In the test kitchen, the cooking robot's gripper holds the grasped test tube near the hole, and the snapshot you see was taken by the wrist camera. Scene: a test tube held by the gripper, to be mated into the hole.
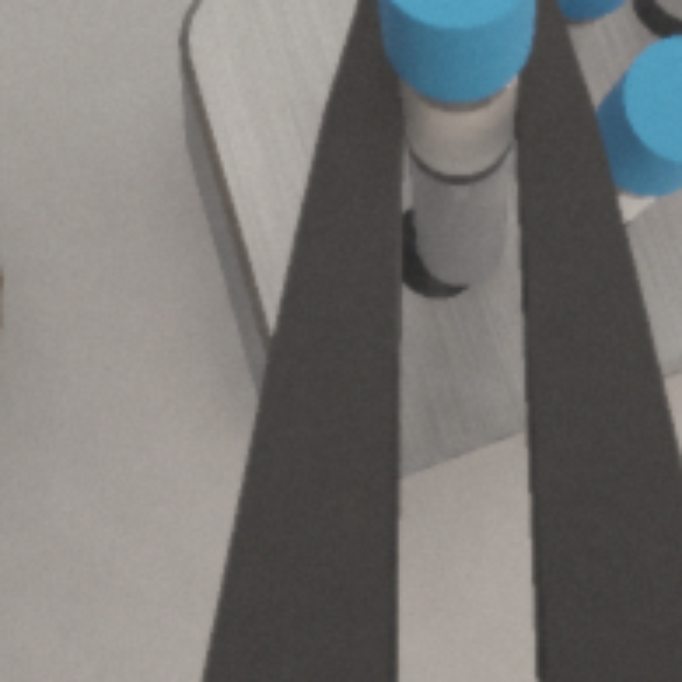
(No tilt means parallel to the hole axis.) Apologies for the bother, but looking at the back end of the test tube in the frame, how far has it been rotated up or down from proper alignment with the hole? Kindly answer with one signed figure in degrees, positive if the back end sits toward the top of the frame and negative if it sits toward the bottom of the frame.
+4°
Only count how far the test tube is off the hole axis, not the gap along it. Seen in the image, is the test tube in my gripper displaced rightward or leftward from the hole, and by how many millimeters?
Rightward, 1.9 mm
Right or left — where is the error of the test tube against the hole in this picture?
Right
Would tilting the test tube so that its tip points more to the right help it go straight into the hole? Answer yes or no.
no
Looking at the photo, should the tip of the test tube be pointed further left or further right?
It should be pointed further left.
